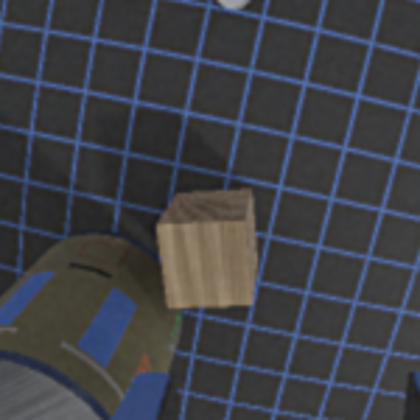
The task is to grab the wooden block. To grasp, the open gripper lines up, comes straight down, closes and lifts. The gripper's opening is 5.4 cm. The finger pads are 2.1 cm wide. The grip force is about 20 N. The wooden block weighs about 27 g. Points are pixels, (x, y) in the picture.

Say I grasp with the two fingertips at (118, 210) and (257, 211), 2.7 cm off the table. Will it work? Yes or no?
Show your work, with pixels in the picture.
Way in: clear.
The fingers overlap it by 1.5 cm from their tips.
Width at the pads: 3.2 cm
Once gripped, the pads press on it head-on.
Weight: about 27 g
Center of mass: (211, 245), 1.3 cm horizontally from the middle of where it's gripped
The pads can hold that.
Answer: Yes
